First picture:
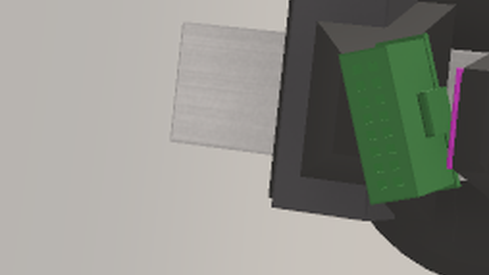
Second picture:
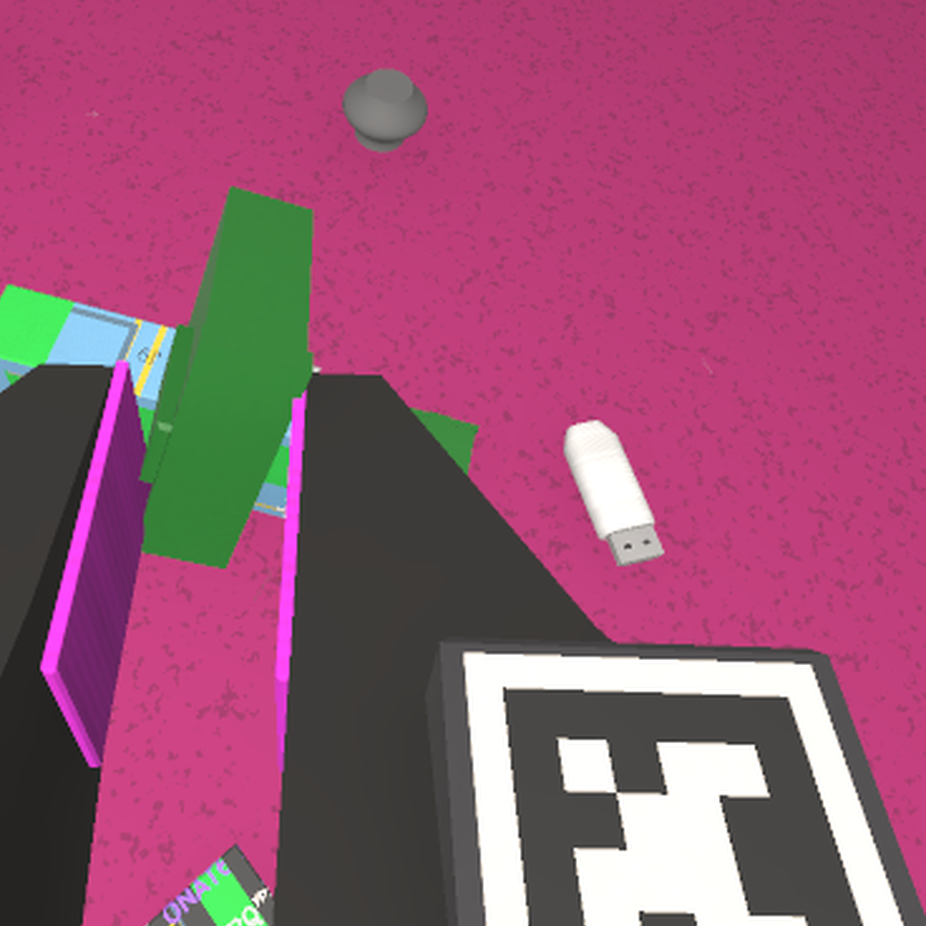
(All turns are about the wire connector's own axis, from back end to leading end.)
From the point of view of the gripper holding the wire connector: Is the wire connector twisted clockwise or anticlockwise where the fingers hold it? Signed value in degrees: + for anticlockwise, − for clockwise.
-17
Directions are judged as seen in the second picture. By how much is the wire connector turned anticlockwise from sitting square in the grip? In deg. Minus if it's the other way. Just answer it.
-17
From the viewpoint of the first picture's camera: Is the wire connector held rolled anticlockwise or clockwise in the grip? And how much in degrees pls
anticlockwise, 17 degrees
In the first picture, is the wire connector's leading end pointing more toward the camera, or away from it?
toward
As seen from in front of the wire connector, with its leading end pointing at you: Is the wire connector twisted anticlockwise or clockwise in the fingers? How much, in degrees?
anticlockwise, 17 degrees
